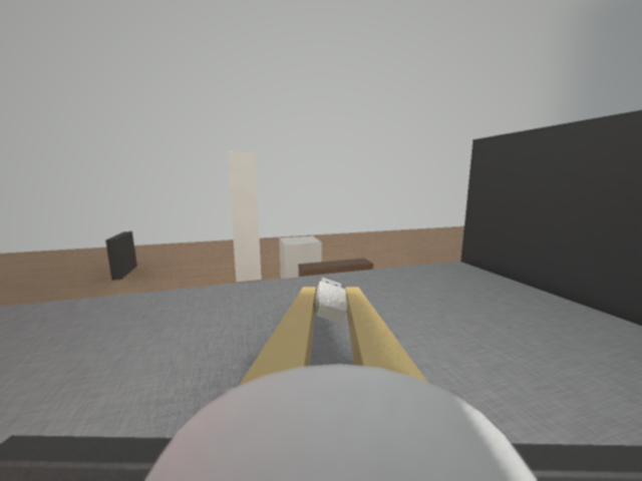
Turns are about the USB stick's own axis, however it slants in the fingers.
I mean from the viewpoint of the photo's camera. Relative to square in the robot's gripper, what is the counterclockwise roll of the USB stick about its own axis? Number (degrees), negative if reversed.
-19

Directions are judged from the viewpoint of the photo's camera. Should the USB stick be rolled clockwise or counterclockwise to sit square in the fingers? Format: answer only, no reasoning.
Counterclockwise

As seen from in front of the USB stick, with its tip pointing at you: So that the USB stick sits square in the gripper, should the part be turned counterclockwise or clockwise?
Clockwise
